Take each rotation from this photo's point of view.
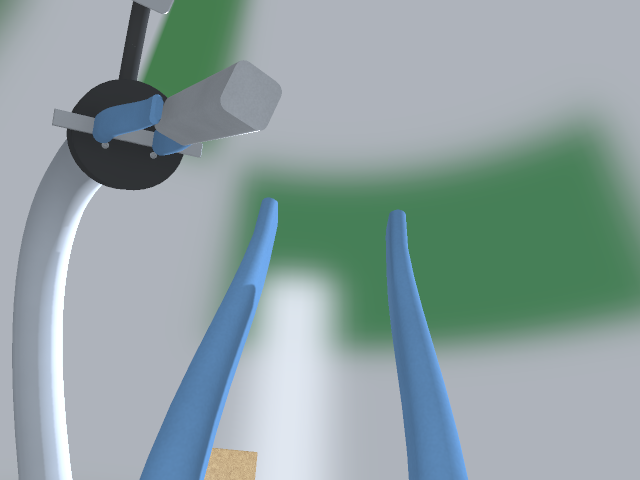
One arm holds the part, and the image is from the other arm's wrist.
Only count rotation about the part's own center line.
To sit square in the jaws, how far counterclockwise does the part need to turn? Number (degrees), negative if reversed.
+17
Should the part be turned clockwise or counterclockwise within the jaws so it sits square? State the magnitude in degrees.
17° counterclockwise
